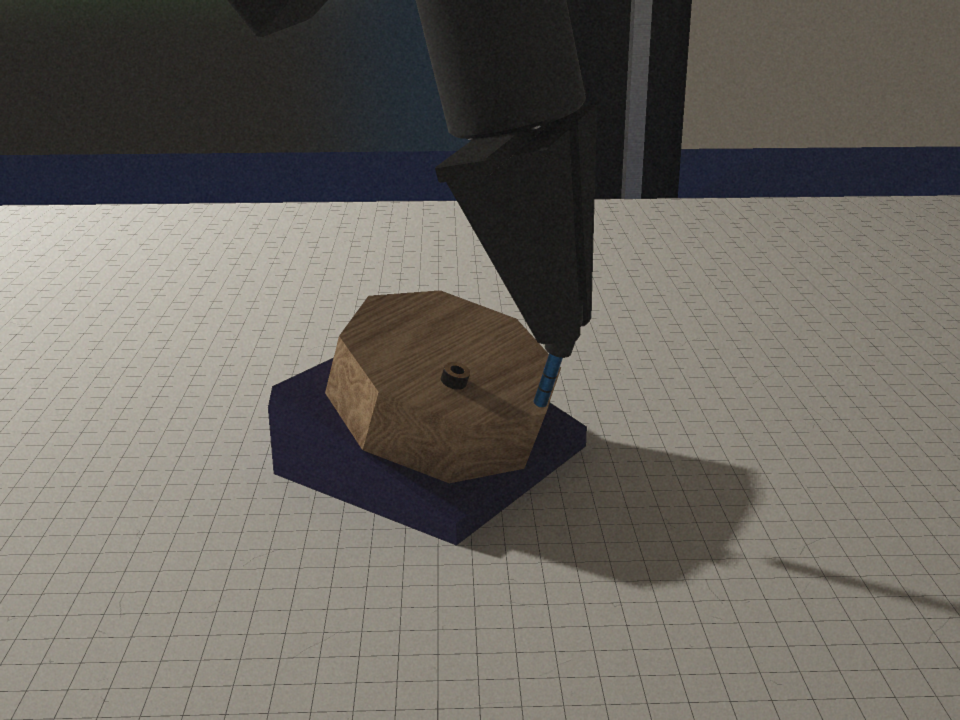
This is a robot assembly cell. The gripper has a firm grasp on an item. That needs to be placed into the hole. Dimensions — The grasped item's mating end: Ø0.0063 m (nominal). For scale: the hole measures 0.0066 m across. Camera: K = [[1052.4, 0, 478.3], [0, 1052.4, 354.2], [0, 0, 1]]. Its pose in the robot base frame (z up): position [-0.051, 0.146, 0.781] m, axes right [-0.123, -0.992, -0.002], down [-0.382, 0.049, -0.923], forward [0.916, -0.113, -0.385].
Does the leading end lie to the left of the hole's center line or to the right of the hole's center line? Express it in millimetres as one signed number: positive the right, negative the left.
+40

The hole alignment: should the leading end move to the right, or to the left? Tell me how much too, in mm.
Left, 40 mm

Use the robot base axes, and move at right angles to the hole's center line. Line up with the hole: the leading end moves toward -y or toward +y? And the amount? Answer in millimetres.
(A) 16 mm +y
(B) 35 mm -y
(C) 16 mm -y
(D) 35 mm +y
D

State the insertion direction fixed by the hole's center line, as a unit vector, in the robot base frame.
[0.22, 0.24, -0.94]

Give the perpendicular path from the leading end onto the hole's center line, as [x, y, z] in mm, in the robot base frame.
[16.3, 34.9, 12.8]

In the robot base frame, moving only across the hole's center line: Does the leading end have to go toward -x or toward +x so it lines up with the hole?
+x

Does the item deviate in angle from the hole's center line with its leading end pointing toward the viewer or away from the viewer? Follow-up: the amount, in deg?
0°

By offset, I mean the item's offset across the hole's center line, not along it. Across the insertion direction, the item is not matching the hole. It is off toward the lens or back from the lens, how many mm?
Toward the lens, 6 mm.

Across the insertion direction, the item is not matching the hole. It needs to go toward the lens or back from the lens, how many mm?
Back from the lens, 6 mm.
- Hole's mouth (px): (457, 369)
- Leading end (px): (539, 404)
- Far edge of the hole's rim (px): (458, 366)
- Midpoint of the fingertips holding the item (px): (565, 333)
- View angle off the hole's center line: 56°
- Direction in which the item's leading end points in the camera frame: [-0.23, 0.82, 0.53]
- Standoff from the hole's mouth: 1 mm
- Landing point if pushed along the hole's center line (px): (538, 406)
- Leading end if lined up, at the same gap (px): (457, 367)
